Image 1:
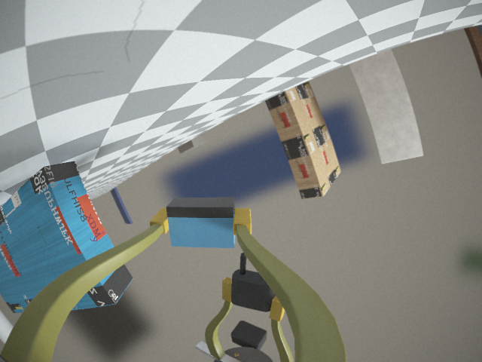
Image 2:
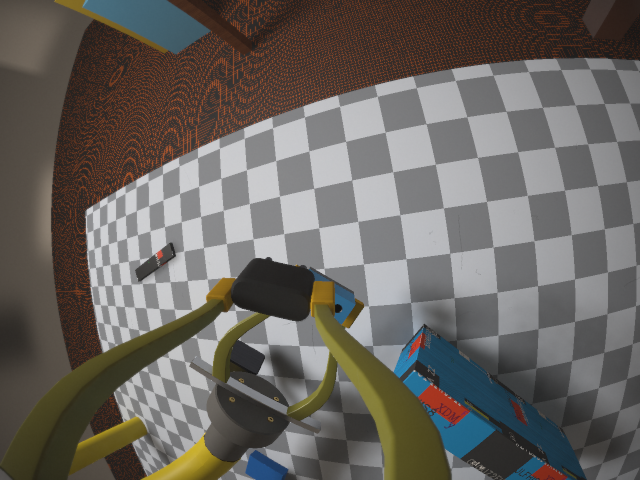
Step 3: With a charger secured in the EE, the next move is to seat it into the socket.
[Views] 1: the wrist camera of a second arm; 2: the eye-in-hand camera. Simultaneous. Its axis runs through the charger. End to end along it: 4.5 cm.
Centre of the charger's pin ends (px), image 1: [257, 256]
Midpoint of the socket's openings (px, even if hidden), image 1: [204, 240]
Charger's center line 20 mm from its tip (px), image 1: [254, 279]
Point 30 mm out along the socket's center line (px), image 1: [208, 279]
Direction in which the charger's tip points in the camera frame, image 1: [0.05, -0.98, -0.18]
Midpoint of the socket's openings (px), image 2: [324, 301]
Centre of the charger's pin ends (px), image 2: [285, 264]
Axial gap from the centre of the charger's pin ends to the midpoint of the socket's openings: 20.9 mm
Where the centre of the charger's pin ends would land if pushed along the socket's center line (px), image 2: [291, 255]
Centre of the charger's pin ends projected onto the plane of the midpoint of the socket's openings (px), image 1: [257, 229]

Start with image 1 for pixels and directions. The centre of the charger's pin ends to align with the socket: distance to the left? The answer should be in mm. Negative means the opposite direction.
32.8

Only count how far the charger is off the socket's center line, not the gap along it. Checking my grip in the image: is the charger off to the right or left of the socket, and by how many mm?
Right, 32.8 mm

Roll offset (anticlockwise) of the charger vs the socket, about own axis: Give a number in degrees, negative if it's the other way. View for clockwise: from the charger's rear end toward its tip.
18

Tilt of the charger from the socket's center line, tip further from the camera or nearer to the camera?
Further

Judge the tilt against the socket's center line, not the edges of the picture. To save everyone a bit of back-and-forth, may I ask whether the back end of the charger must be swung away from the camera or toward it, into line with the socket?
Away

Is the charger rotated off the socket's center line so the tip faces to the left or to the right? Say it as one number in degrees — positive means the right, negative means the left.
4

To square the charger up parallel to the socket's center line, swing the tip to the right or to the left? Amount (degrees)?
4° left

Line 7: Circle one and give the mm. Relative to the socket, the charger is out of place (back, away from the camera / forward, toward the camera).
Back, away from the camera, 13.2 mm

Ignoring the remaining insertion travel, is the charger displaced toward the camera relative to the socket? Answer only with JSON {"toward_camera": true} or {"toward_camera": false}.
{"toward_camera": false}

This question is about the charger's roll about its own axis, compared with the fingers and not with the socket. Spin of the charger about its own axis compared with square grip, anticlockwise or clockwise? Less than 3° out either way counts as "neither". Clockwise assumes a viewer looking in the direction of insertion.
Clockwise

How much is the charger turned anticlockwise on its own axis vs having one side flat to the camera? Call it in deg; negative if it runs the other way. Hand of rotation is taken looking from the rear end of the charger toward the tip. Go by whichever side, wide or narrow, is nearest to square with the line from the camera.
12
